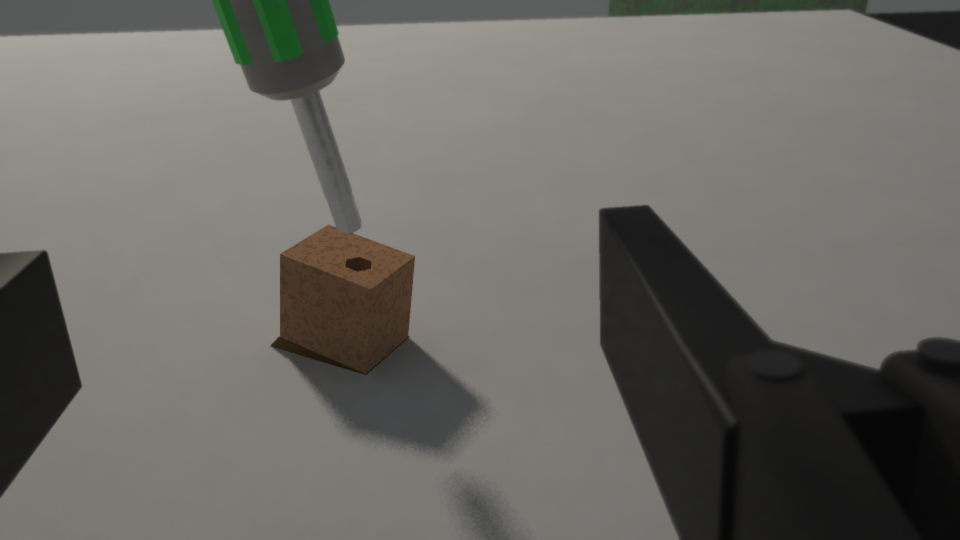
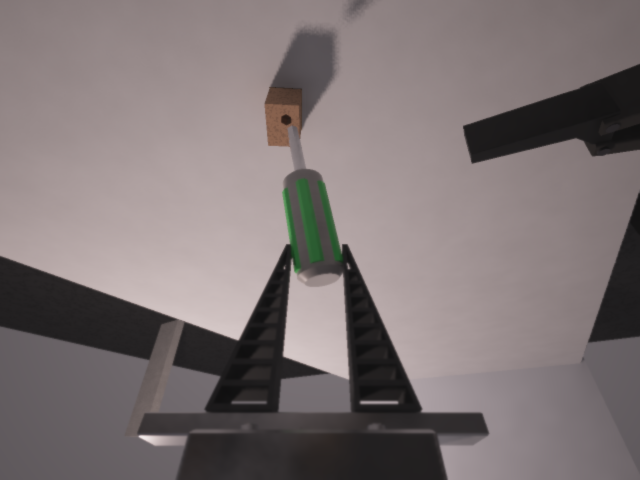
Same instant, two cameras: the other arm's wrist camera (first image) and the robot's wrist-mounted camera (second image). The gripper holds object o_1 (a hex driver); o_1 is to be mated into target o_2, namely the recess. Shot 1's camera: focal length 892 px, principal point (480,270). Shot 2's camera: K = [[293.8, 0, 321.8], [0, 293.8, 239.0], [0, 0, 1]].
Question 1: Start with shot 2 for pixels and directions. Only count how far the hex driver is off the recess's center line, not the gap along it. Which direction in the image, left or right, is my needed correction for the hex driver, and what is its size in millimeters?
Left, 4.8 mm
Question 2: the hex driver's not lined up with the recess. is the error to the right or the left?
to the right
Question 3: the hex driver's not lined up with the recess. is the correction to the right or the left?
to the left
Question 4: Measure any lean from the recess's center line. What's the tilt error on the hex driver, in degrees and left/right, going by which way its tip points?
14.2° left
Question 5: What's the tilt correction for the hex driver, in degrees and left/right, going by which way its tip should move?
14.2° right
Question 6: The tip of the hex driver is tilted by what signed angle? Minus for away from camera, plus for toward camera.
+12.5°
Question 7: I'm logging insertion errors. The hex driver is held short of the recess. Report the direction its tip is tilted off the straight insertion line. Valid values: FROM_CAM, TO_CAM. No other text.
TO_CAM
